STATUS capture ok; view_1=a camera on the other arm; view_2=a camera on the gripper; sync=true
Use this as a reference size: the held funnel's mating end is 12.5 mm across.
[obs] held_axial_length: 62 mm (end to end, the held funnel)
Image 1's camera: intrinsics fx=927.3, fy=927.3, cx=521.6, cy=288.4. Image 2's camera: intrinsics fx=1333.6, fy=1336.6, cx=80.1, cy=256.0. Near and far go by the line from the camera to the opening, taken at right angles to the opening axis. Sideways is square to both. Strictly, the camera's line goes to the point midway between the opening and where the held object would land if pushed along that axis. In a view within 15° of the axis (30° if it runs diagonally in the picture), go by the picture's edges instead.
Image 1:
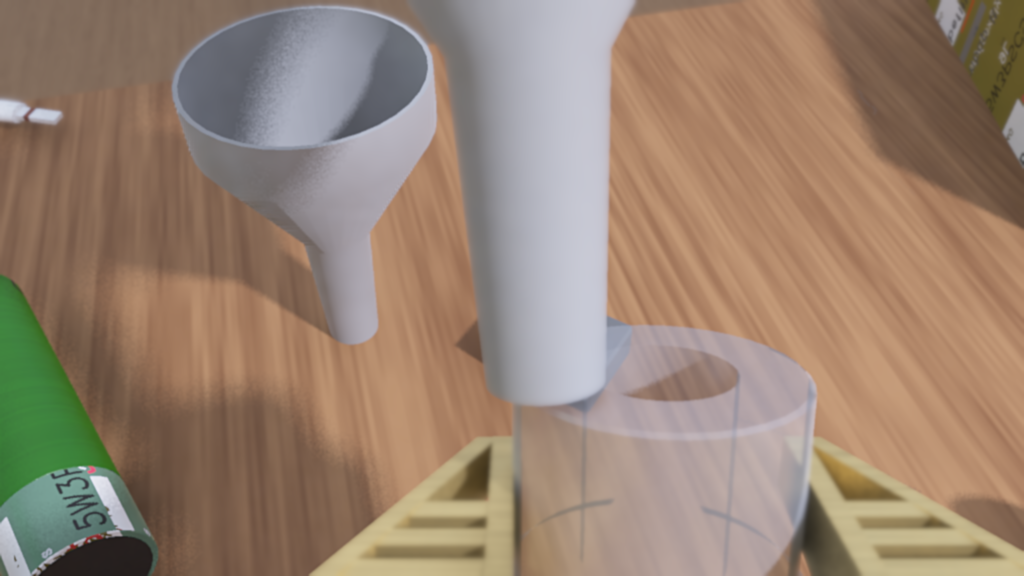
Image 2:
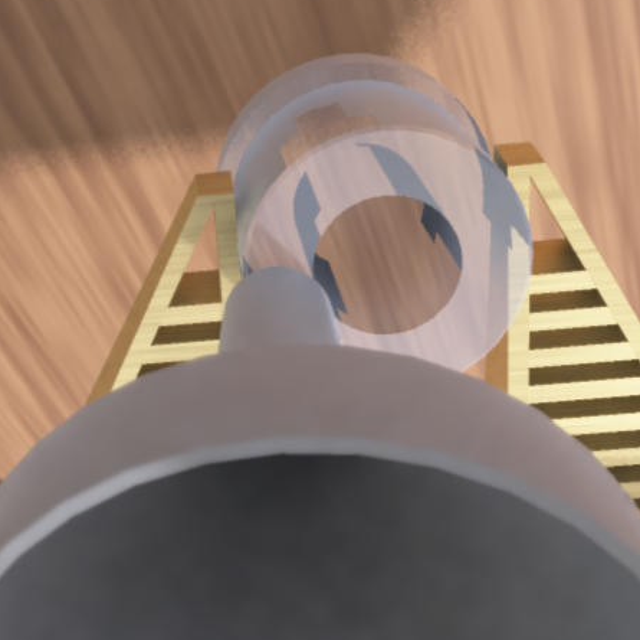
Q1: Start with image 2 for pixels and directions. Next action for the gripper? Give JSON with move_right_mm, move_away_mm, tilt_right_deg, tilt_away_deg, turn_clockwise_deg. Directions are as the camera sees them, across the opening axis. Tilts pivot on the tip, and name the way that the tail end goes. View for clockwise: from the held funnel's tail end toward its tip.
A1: {"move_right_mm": 10.9, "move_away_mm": -1.0, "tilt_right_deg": 4, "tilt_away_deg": 0, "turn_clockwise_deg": 0}
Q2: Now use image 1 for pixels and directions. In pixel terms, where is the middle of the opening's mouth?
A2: (661, 371)
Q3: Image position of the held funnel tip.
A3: (545, 380)
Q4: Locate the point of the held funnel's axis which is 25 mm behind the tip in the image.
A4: (528, 77)
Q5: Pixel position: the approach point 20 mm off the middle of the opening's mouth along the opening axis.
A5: (671, 143)
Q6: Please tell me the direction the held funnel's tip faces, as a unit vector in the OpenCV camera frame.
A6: [0.06, 0.95, 0.30]
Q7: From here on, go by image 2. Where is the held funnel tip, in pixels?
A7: (277, 316)
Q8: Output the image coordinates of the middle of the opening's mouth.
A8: (387, 266)
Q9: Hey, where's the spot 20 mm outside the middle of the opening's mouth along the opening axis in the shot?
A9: (429, 353)
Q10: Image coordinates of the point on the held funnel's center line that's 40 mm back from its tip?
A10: (294, 560)
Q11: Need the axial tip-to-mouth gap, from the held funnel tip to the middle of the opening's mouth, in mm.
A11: 0.6 mm
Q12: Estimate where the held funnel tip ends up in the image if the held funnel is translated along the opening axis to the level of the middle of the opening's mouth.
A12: (276, 314)
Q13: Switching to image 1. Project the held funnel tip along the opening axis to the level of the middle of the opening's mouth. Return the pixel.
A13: (545, 387)
